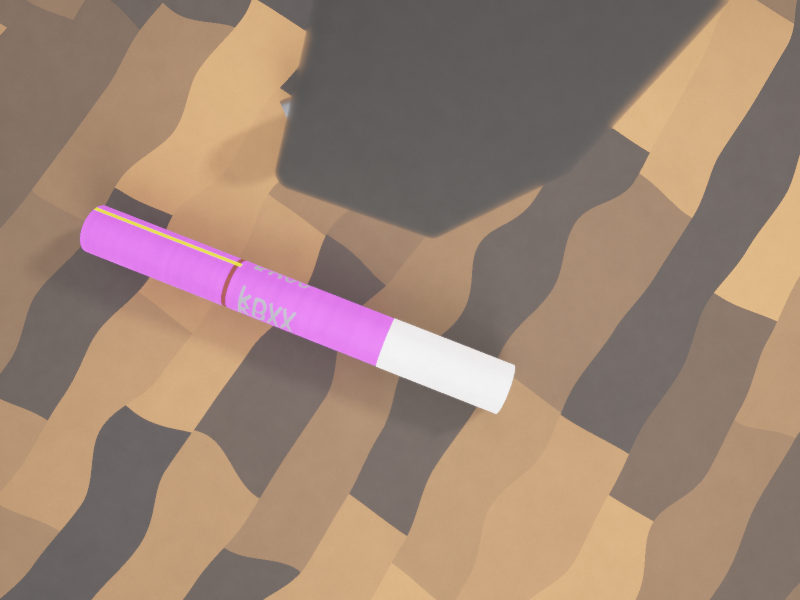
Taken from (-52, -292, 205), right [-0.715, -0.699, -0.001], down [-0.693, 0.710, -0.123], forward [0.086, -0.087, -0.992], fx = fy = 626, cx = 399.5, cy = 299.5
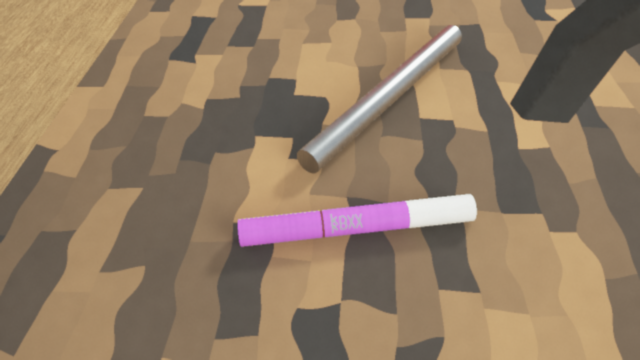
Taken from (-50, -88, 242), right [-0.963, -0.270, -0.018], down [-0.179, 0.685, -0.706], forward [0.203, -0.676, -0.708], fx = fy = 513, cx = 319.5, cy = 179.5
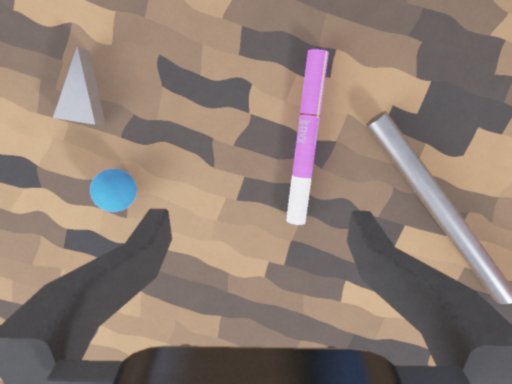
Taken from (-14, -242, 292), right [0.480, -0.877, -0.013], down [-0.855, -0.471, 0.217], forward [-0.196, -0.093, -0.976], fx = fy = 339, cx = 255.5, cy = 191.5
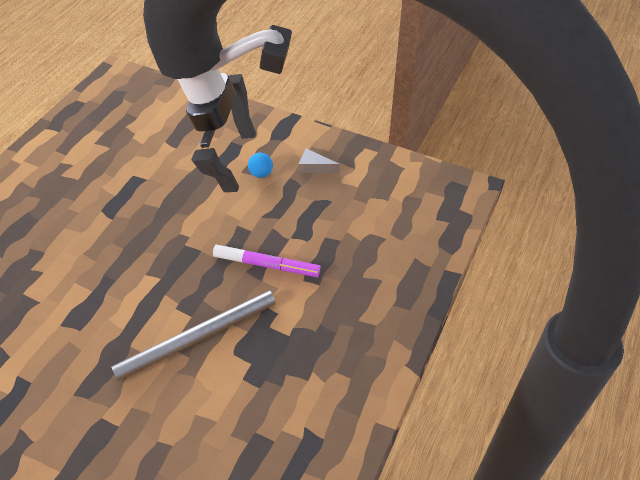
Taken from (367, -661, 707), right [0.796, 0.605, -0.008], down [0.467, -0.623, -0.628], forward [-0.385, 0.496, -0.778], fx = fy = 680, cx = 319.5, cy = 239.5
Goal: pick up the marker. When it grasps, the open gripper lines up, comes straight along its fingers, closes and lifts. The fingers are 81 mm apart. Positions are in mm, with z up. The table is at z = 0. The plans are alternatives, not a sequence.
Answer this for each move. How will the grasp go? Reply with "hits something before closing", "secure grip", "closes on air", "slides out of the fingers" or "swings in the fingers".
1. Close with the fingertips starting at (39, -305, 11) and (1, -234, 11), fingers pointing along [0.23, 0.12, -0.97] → secure grip
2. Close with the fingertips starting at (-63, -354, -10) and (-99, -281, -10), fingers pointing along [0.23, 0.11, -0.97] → hits something before closing
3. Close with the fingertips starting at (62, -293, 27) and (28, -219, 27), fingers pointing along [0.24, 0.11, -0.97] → closes on air
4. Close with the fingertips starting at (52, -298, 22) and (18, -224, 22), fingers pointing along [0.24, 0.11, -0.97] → closes on air
